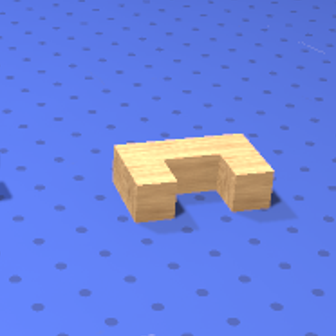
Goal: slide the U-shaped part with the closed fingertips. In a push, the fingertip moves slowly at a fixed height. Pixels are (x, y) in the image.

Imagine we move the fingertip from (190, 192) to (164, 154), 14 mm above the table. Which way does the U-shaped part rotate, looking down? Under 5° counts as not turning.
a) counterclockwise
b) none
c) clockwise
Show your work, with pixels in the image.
In the image, it goes mostly up.
The center of mass is at (188, 173). Projected to the push's height, it's at (189, 168).
The push's line passes left of the center of mass.
Pushing up, left of the center of mass, turns it clockwise.
Answer: c
